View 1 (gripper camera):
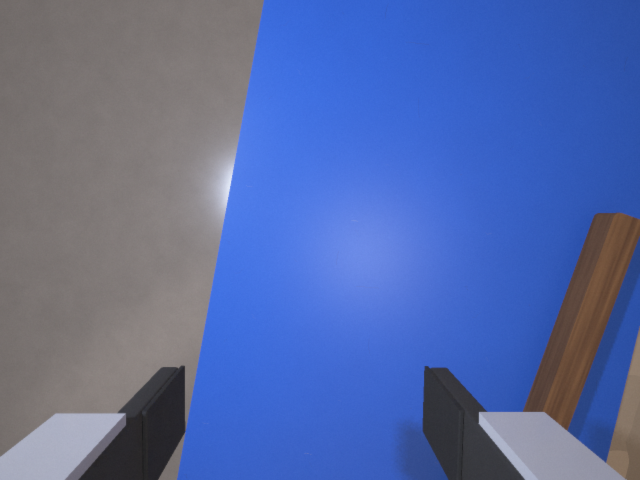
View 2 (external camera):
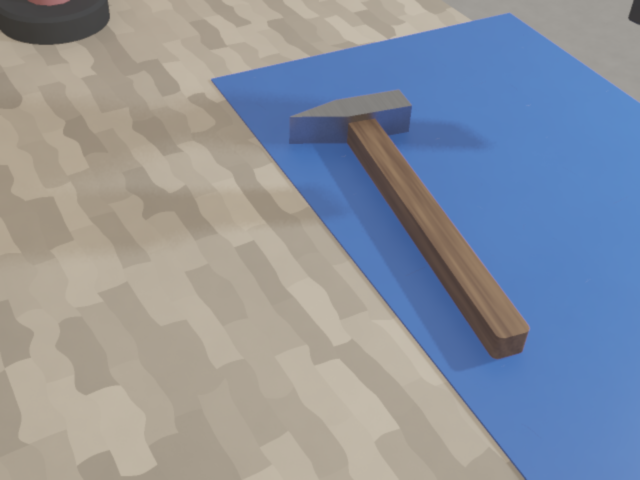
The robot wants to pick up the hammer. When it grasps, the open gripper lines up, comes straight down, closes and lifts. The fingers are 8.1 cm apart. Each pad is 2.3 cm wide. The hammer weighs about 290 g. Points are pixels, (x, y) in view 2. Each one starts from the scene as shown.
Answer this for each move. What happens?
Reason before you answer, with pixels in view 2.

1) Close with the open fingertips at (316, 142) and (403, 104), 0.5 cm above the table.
Way in: a finger hits the hammer at (306, 113).
Answer: A finger hits the hammer on the way in.

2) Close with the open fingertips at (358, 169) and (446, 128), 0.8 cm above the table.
Way in: clear.
The fingers overlap it by 0.8 cm from their tips.
Width at the pads: 2.0 cm
Once gripped, the pads press on it head-on.
Weight: about 290 g
Center of mass: (367, 131), 2.9 cm horizontally from the middle of where it's gripped
The pads can hold that.
Answer: It's held firmly, and lifts cleanly.
